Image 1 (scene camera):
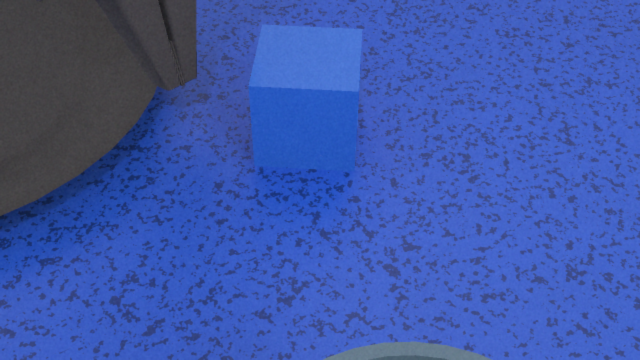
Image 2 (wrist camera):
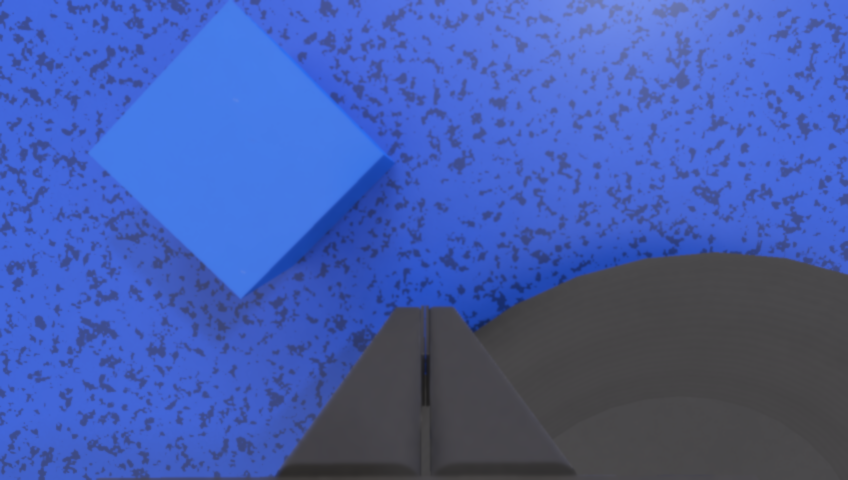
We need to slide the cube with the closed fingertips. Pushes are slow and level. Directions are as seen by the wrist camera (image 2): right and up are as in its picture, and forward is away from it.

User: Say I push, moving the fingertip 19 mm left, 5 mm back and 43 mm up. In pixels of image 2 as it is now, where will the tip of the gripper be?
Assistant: (345, 154)

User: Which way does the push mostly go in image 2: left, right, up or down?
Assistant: up

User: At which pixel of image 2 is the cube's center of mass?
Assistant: (267, 159)

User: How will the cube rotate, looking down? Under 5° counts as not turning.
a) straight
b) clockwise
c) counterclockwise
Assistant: c

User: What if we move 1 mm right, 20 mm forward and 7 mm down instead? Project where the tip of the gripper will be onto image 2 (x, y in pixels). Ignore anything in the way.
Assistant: (428, 341)
